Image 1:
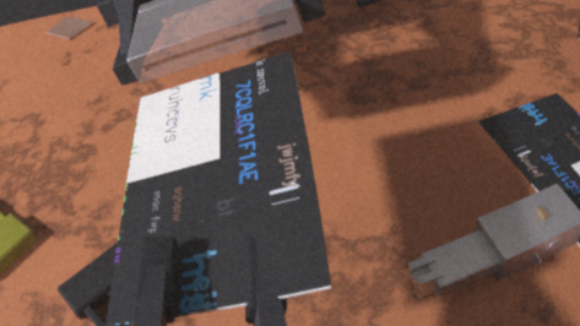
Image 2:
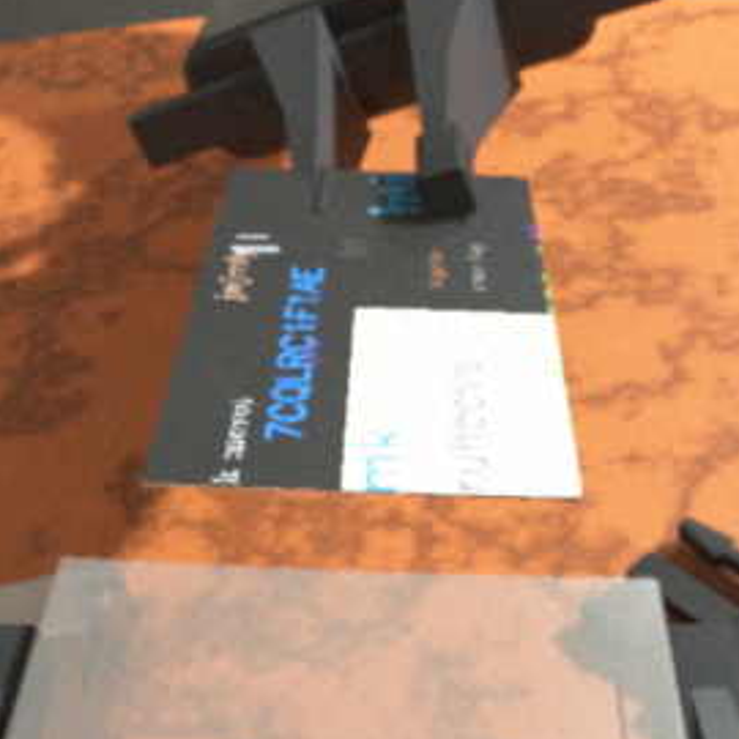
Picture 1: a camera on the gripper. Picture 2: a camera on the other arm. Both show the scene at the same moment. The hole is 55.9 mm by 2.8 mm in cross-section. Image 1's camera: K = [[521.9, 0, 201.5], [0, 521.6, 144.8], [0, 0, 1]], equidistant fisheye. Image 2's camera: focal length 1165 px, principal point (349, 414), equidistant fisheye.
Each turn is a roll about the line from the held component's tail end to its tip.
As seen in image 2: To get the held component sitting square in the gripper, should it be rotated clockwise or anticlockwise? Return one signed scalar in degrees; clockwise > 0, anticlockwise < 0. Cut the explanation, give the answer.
-22
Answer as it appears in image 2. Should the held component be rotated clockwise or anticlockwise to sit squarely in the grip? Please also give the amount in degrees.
22 deg anticlockwise
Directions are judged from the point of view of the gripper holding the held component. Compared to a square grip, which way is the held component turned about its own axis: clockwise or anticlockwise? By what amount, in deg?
22 deg anticlockwise
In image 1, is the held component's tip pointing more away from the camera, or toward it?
away
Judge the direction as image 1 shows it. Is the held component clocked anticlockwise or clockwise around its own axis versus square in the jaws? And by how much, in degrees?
22 deg anticlockwise
